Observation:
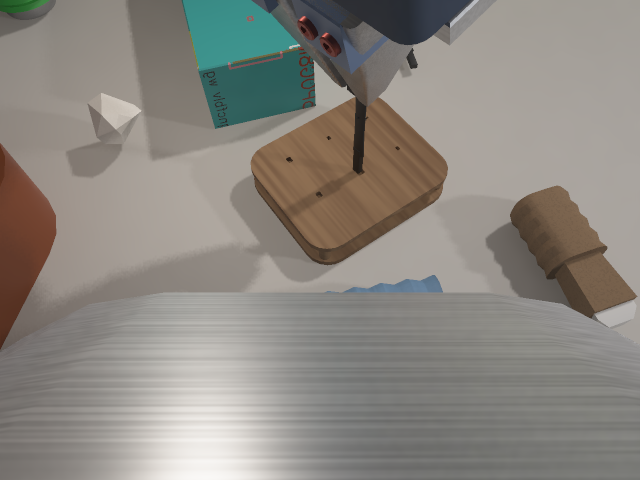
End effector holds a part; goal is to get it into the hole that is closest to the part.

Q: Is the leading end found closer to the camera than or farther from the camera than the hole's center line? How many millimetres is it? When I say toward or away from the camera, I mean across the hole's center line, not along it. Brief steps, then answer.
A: Leading end at [357, 170], hole at [359, 170]
Gap along the axis ≈ 1.3 mm
Pushed straight in, it lands at [357, 172]
Its miss has a component of 1.2 px closer to the camera
Scale that way ≈ 1.89 px/mm
Offset = 1.2 / 1.89 = 0.6 mm
Answer: Closer, 0.6 mm
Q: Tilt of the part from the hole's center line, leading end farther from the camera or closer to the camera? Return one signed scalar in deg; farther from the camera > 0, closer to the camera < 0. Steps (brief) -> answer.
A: If it were straight, the part would be seen about 37° from end-on
It's seen about 38° from end-on
Its rear end leans 38 - 37 = 1° farther from the camera, so its leading end points closer to the camera
Answer: -1
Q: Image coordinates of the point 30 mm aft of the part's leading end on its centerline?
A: [360, 120]
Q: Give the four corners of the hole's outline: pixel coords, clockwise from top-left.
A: [353, 169], [359, 165], [365, 172], [359, 175]
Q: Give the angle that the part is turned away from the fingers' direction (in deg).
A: 14°
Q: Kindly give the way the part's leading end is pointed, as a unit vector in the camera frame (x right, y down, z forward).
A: [0.03, 0.50, 0.86]
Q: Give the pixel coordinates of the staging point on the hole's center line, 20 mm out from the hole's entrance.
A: [361, 139]
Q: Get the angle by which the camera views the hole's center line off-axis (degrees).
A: 37°
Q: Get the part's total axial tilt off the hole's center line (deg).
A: 1°
